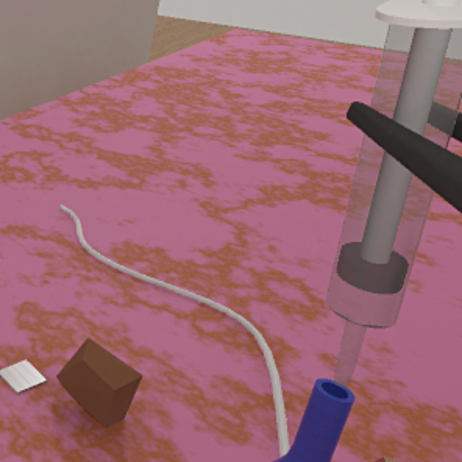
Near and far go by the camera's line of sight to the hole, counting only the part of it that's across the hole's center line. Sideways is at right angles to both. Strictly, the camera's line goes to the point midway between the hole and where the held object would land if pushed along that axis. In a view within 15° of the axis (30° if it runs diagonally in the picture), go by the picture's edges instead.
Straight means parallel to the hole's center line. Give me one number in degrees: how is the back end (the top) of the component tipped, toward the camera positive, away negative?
+7°
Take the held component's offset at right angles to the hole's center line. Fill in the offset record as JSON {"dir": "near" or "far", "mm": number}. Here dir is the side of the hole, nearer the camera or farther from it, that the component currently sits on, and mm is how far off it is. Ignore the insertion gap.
{"dir": "far", "mm": 1.6}
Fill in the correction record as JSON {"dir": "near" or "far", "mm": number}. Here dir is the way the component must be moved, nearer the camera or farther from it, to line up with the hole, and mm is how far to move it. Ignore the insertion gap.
{"dir": "near", "mm": 1.6}
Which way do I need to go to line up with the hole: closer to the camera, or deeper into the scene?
Closer to the camera.
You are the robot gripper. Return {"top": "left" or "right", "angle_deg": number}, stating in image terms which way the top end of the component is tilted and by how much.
{"top": "left", "angle_deg": 3}
